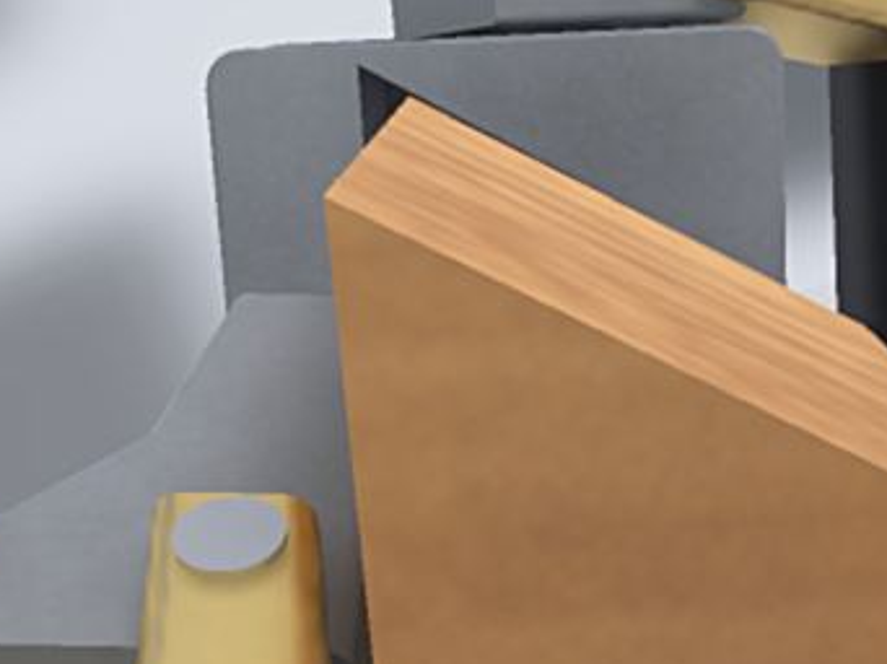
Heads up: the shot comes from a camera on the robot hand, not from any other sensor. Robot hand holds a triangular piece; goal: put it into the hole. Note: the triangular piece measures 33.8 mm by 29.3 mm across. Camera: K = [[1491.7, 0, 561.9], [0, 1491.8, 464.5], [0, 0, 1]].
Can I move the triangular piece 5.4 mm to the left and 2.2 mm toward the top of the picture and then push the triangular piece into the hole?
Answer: Not yet. Tilt the triangular piece's tail end 2° to the left and 6° toward the top of the picture, pivoting on its leading end. Then make that move, and push it straight in.
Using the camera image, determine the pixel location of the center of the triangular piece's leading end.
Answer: (576, 345)
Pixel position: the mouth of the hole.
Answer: (505, 291)
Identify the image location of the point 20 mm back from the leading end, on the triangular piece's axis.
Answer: (592, 429)
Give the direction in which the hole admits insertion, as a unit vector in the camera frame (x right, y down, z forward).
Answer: [0.00, -0.21, 0.98]
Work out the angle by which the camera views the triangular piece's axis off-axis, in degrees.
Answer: 13
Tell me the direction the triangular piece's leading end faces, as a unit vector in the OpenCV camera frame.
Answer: [-0.04, -0.31, 0.95]
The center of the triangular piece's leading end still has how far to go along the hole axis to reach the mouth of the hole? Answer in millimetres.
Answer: Can't tell exactly from nearly end-on: probably 9 to 21 mm. A look from the side would settle it.
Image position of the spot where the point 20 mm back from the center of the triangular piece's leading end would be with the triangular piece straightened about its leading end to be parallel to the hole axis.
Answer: (578, 392)
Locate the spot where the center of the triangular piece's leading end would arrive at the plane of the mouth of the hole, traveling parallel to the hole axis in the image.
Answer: (575, 320)
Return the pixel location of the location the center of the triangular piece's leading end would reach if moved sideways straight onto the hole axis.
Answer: (496, 312)
